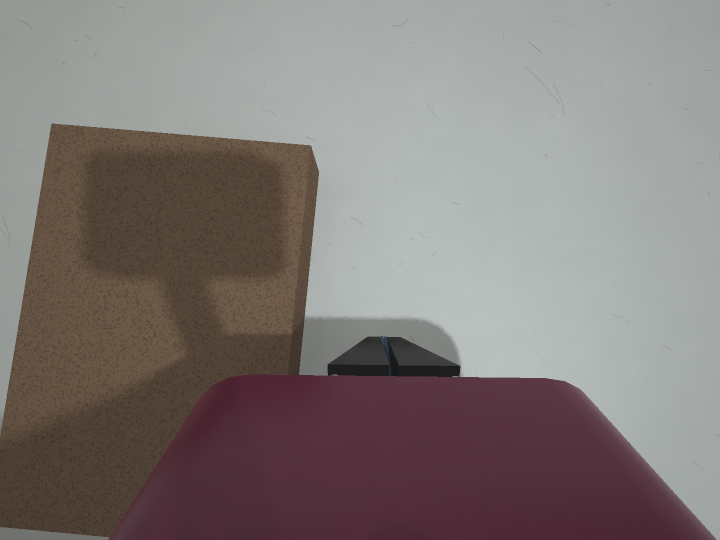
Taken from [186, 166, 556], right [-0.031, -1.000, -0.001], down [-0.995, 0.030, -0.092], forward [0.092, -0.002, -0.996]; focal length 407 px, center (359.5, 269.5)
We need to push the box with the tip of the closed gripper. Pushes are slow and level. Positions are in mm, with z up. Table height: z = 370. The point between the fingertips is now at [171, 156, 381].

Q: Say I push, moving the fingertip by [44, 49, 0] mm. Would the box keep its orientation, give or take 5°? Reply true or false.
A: false
